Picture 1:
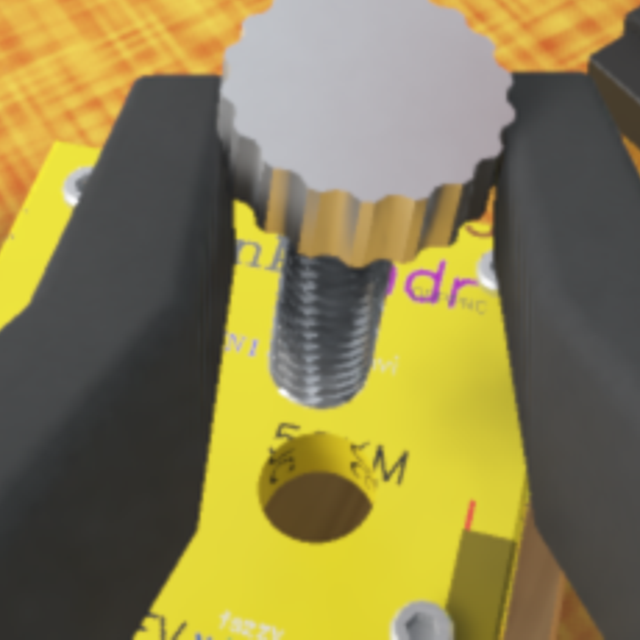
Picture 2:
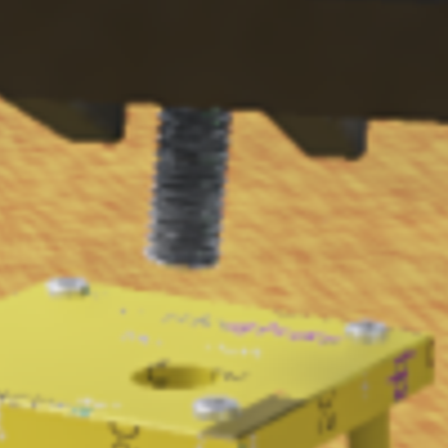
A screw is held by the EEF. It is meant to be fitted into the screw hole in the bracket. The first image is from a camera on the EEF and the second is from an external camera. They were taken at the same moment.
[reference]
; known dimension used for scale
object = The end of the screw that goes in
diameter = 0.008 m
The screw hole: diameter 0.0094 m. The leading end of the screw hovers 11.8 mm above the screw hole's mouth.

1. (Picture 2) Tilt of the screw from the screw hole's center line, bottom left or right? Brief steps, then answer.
Bottom at (182, 260)
10 mm back along its center line: (190, 166)
If it were straight, that would be at (178, 165)
The difference has a component of 11.7 px right
At about 9.83 px/mm, that's 11.7 / 9.83 = 1.2 mm
Its rear end leans asin(1.2 / 10) = 7° that way, so its bottom points left
=> left
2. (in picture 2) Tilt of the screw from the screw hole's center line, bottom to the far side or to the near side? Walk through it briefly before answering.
Bottom at (182, 260)
10 mm back along its center line: (190, 166)
If it were straight, that would be at (178, 165)
The difference has a component of 0.8 px to the near side
At about 2.15 px/mm, that's 0.8 / 2.15 = 0.4 mm
Its rear end leans asin(0.4 / 10) = 2° that way, so its bottom points to the far side
=> far side
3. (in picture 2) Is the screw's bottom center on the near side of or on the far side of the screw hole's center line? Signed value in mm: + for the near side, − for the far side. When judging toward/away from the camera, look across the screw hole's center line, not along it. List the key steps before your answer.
Picture 2: bottom at (182, 260), screw hole at (175, 377)
Picture 1: bottom at (318, 366), screw hole at (317, 486)
Let g be the gap along the axis, d the offset away from picture 2's camera, and s the offset to the right in picture 2
s ≈ 1.2 mm
In picture 2 it looks 12.1 mm out along the axis: 0.96 g + 0.28 d = 12.1
In picture 1 it looks 8.5 mm out along the axis: 0.5 g + 0.84 d + 0.21 s = 8.5
Solving: g = 11.8 mm, d = 2.8 mm
=> -2.8
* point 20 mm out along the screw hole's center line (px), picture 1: (311, 336)
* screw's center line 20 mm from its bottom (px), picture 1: (348, 198)
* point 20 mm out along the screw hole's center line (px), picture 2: (168, 188)
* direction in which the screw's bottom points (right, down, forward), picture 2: [-0.16, 0.90, 0.41]
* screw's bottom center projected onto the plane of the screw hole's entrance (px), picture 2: (186, 369)
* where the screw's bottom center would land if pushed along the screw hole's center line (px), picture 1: (321, 452)
